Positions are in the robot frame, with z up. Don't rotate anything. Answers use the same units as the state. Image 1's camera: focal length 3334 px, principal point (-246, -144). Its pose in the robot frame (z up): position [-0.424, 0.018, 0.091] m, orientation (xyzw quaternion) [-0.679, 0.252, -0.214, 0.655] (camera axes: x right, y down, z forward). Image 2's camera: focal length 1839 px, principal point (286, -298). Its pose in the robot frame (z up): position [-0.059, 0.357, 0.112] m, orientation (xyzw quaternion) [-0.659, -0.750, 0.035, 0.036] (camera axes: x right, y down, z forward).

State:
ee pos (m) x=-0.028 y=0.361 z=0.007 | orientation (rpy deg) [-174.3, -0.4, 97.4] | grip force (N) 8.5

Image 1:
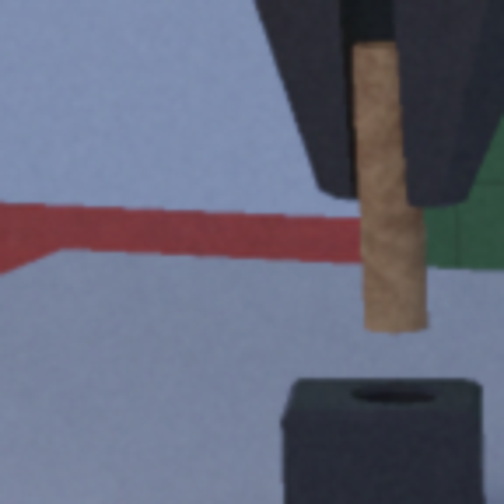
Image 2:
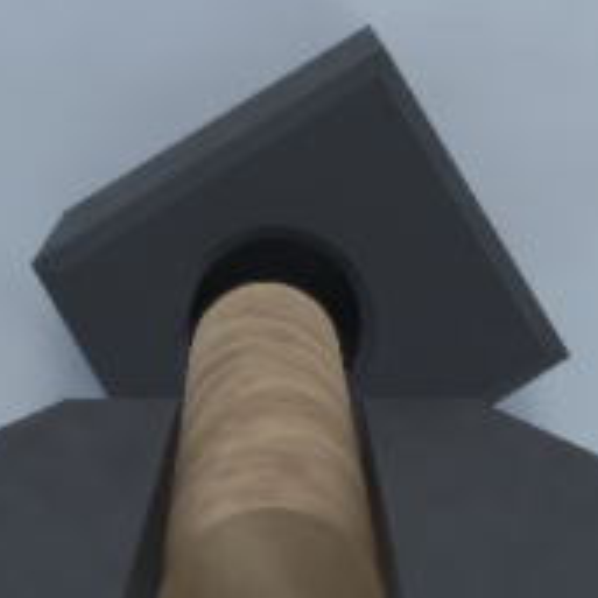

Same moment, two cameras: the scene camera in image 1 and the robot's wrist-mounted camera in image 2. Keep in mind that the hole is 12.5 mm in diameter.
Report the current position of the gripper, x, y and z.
x=-0.028 y=0.361 z=0.007
